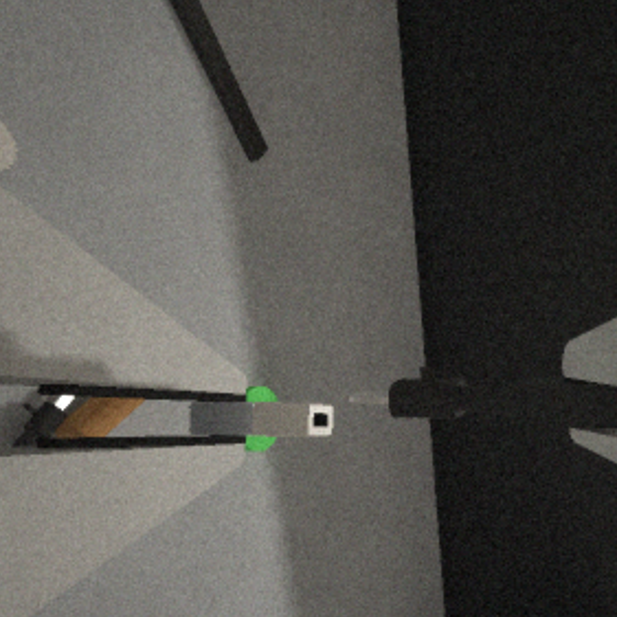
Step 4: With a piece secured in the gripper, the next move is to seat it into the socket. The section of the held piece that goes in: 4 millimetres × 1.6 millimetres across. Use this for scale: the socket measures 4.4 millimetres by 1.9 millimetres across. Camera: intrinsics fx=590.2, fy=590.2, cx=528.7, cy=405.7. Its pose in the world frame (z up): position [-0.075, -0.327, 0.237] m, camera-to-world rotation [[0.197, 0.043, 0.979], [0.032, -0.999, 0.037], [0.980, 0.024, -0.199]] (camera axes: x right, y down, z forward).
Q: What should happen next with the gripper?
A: Twist the piece 15 degrees clockwise, as seen from its back end. Shift the piece 4.1 mm toward the bottom of the picture and 7.0 mm to the near side. Then push it straight in.
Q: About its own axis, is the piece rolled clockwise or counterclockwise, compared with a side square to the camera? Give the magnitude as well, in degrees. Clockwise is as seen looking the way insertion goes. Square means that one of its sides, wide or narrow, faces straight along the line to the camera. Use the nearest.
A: Hard to tell from this view: probably between 4 degrees clockwise and 38 degrees counterclockwise. A closer look or another angle would help.
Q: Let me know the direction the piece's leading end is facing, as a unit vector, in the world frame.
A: [0.01, -0.01, -1.00]
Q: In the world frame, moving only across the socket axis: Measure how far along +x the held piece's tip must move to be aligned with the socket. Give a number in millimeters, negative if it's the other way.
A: -6.9
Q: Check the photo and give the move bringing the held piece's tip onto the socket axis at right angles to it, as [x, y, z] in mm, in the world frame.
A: [-6.9, -4.4, 0.1]
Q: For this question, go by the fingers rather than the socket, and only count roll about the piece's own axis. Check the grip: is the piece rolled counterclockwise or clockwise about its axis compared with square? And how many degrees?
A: Hard to tell from this view: somewhere between 47 degrees clockwise and 5 degrees clockwise. I'd look again from closer, or from another side.
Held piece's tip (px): (352, 397)
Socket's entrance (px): (321, 420)
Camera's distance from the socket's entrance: 11.0 cm
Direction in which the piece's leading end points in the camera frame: [-0.98, -0.01, 0.21]
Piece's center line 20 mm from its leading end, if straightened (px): (454, 398)
